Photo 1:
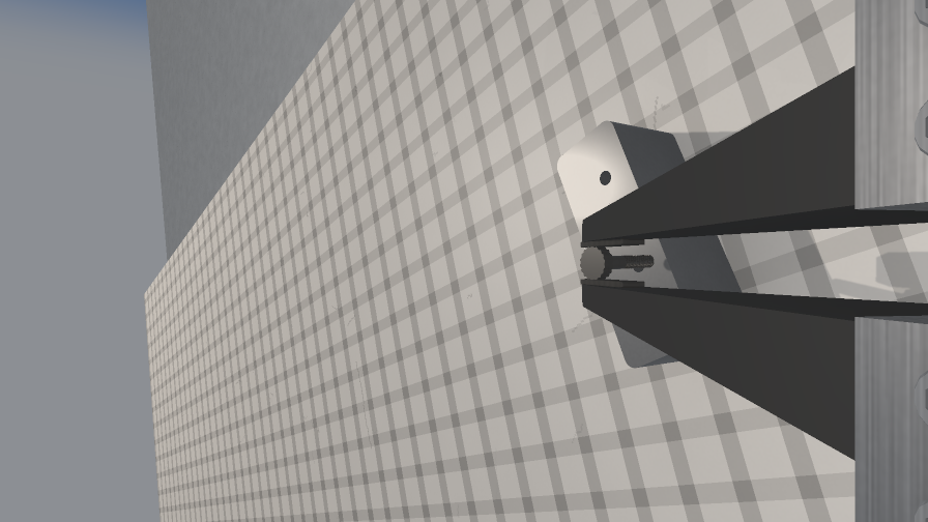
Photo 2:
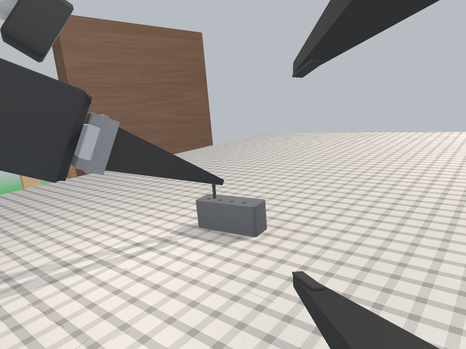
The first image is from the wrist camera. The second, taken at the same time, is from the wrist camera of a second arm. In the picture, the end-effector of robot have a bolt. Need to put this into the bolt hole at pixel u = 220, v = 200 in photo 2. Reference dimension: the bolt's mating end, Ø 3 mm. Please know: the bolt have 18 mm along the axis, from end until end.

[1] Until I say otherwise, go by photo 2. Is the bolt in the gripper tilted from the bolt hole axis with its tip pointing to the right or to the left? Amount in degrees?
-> Left, 1°

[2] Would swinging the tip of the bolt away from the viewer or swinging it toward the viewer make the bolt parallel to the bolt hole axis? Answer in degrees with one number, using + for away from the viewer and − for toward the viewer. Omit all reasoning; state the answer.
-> 2

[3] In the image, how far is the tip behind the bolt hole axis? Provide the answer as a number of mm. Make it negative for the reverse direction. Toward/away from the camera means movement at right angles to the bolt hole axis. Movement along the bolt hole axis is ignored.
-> -3.2

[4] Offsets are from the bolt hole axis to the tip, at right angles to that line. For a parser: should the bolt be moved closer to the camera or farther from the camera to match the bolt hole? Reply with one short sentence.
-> It should be moved farther from the camera.
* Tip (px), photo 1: (649, 261)
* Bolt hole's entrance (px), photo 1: (638, 264)
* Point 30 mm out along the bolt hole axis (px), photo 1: (545, 264)
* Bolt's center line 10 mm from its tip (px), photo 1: (618, 262)
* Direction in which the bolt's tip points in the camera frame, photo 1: [0.82, -0.03, 0.57]
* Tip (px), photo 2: (214, 198)
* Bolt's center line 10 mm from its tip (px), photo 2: (213, 186)
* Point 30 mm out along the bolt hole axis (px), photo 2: (216, 165)
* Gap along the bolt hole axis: 3.0 mm
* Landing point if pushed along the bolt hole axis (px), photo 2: (215, 201)
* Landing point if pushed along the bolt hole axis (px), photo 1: (657, 261)

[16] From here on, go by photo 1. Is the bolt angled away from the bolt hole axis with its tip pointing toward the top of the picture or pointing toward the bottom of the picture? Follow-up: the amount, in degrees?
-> Up, 1°
